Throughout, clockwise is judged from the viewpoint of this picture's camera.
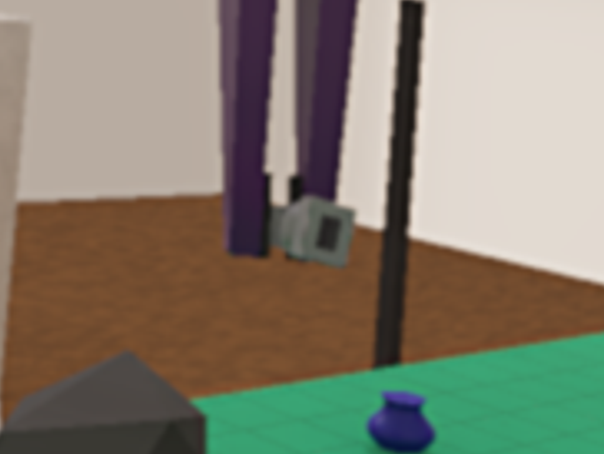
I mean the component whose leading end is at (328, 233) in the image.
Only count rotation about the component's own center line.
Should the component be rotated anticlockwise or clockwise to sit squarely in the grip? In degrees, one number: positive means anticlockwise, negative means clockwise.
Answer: 10
